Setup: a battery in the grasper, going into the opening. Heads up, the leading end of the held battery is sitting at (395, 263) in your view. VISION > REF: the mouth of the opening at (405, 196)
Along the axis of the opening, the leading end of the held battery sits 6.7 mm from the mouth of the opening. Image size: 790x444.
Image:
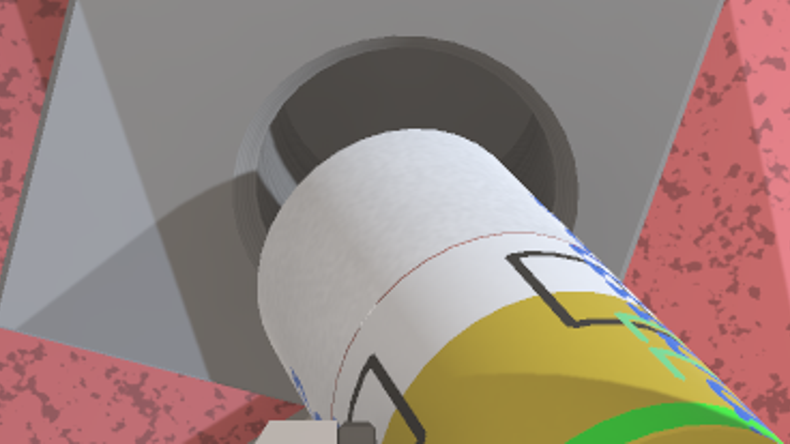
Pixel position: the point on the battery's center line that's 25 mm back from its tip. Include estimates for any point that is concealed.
(506, 409)
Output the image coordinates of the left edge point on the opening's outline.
(254, 190)
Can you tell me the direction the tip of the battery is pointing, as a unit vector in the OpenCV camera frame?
[-0.35, -0.21, 0.91]
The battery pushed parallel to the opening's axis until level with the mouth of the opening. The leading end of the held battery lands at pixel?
(397, 226)
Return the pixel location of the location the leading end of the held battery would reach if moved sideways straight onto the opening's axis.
(404, 232)
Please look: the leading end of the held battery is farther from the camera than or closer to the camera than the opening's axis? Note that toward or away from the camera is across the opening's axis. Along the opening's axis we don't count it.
Farther
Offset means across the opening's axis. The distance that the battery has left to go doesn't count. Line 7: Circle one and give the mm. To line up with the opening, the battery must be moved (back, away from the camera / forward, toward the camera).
Forward, toward the camera, 3 mm
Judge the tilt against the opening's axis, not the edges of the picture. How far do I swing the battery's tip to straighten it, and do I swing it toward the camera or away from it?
4°, toward the camera
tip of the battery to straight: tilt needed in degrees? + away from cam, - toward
-4°
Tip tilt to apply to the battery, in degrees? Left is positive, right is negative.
-21°
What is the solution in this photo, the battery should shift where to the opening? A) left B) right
B
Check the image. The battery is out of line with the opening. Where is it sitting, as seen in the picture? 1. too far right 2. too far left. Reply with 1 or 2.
2
